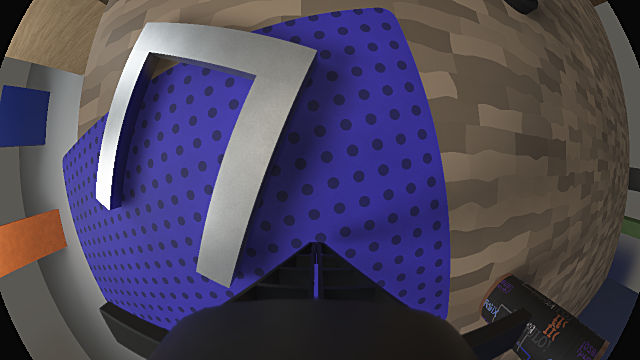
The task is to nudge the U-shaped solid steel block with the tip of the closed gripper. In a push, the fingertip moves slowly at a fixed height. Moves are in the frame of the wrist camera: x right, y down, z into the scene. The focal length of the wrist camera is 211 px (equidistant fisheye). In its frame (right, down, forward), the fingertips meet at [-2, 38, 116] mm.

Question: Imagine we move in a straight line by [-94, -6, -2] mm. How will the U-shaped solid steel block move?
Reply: It slides, and turns clockwise by about 25° (seen from above).
